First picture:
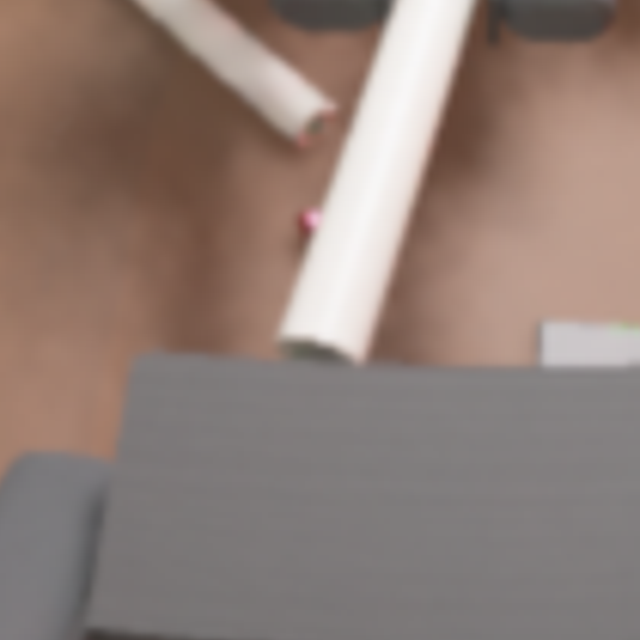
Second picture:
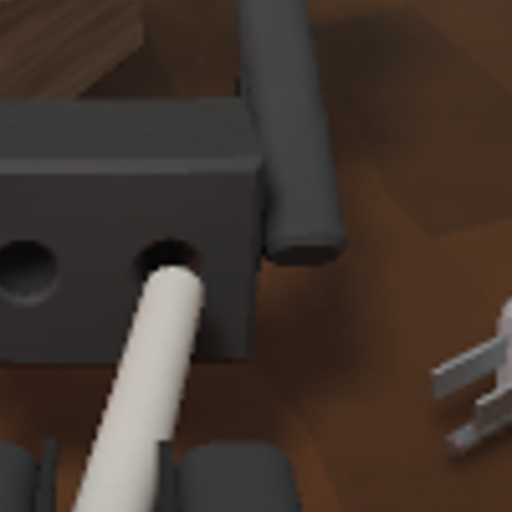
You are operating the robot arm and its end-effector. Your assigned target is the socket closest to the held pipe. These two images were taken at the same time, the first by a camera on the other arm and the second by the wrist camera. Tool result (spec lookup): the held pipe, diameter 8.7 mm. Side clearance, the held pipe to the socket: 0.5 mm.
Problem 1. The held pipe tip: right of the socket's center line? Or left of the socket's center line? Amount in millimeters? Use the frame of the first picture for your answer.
left, 0.2 mm
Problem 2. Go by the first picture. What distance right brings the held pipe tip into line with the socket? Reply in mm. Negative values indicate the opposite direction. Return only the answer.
0.2
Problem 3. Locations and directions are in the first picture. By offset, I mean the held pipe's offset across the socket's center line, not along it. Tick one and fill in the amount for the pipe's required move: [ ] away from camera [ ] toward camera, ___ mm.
Away from camera, 1.4 mm
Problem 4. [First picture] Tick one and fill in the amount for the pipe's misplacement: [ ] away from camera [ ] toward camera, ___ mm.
Toward camera, 1.4 mm
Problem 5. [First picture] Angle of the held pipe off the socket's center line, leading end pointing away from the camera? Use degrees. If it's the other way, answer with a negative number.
1
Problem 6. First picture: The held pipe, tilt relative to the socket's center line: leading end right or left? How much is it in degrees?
left, 12 degrees
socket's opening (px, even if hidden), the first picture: (312, 443)
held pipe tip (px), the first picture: (318, 357)
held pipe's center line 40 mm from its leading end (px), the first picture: (413, 69)
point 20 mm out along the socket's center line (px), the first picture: (326, 276)
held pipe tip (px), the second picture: (173, 292)
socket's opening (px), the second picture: (168, 271)
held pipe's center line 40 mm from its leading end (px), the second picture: (131, 450)
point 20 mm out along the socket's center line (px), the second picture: (179, 338)
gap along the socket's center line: 9.1 mm
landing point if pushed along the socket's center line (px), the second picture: (169, 263)
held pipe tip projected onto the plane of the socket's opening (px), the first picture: (311, 436)
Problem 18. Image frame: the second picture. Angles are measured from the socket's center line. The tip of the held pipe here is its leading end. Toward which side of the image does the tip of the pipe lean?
Right
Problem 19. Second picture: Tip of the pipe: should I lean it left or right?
Left.
